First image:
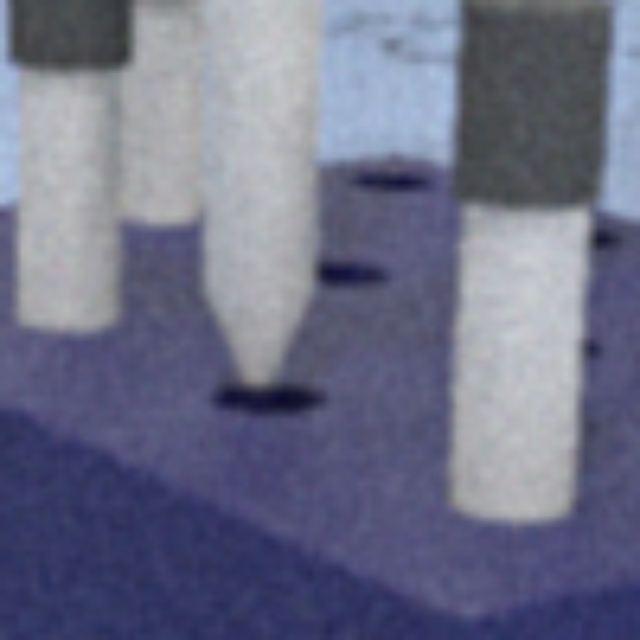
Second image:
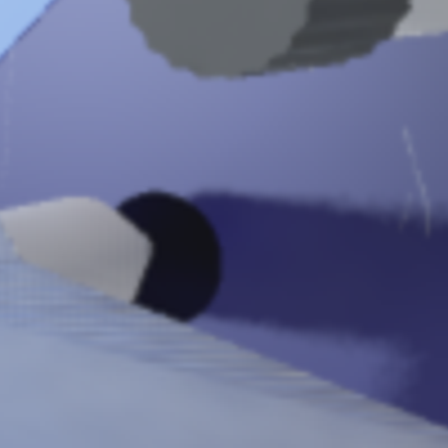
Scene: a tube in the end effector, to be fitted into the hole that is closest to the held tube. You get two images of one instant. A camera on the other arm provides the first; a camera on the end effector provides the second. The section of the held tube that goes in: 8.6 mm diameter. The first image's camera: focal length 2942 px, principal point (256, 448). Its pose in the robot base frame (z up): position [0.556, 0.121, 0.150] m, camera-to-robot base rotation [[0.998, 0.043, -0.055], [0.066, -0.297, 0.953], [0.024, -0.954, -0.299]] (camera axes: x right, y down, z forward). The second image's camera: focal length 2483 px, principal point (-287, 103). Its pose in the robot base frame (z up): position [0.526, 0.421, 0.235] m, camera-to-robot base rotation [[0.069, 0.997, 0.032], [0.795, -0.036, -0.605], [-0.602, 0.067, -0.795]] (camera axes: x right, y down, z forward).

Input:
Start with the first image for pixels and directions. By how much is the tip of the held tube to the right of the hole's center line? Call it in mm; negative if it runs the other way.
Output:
-1.0
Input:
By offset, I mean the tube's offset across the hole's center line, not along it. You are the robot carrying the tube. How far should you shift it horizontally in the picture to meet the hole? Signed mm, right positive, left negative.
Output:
+1.0 mm
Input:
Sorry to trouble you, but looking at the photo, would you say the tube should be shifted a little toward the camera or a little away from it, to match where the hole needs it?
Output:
away
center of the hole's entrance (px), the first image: (268, 398)
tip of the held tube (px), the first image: (256, 381)
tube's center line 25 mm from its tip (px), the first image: (264, 64)
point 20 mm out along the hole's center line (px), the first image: (275, 149)
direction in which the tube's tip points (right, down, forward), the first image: [-0.02, 0.95, 0.30]
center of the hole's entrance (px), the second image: (159, 259)
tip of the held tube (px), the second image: (136, 248)
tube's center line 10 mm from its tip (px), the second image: (63, 266)
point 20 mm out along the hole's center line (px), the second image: (8, 298)
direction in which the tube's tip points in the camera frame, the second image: [0.60, -0.07, 0.80]
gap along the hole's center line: 1.6 mm
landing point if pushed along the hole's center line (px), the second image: (147, 245)
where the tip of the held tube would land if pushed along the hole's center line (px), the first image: (256, 401)
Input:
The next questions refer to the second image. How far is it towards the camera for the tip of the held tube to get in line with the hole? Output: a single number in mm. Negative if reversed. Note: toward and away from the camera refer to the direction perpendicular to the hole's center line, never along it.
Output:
0.6
